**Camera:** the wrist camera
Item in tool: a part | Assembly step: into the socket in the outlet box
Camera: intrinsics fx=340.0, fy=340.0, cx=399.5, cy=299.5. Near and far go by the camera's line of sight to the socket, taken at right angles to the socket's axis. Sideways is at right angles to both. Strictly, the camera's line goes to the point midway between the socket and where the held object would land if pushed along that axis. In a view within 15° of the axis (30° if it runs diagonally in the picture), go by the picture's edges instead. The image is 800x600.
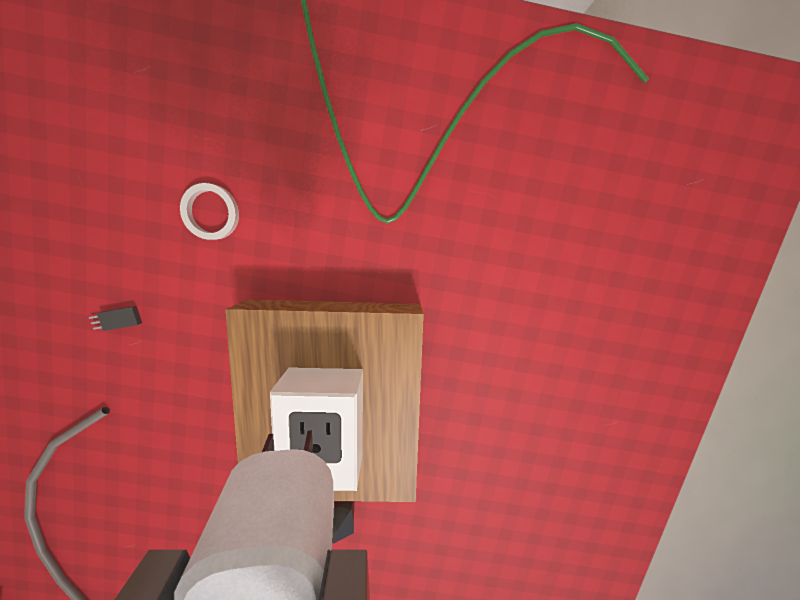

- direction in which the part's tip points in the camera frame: [-0.15, -0.22, 0.97]

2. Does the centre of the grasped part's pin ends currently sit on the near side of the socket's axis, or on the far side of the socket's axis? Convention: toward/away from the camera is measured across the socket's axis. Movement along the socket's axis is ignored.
near side

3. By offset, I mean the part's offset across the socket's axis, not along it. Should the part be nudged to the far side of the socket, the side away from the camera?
Yes

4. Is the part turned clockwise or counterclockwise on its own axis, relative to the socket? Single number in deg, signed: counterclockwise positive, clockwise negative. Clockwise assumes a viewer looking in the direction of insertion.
2
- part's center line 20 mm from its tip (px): [281, 497]
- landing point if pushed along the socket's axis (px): [321, 390]
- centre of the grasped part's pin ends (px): [292, 452]
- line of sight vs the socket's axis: 36°
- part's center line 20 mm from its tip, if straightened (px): [271, 497]

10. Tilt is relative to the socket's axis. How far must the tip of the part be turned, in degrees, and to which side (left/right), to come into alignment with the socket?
8 degrees, right
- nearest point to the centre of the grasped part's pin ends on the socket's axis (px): [285, 514]
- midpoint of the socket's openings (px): [315, 437]
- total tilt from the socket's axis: 8°
